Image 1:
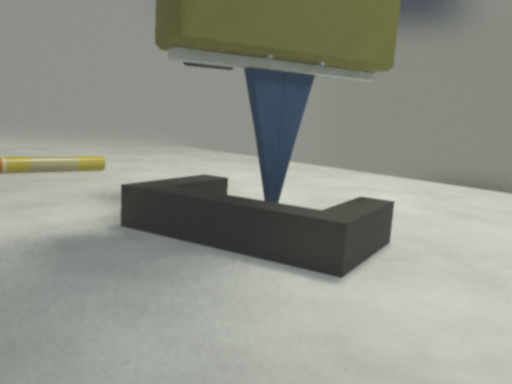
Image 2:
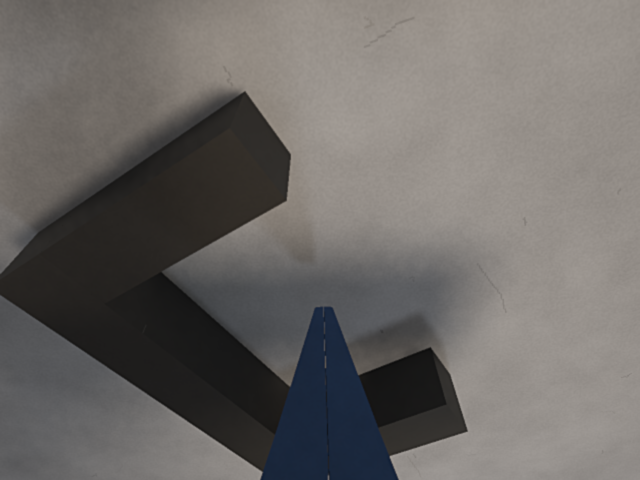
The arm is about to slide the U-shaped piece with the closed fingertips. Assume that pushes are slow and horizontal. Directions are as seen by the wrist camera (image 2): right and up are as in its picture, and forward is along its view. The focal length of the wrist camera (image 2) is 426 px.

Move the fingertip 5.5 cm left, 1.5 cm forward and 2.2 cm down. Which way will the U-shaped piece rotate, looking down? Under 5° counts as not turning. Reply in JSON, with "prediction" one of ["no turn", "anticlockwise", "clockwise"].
{"prediction": "anticlockwise"}

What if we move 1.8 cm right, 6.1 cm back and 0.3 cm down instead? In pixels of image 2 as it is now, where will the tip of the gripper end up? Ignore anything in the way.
[435, 394]

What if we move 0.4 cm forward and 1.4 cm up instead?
[324, 267]
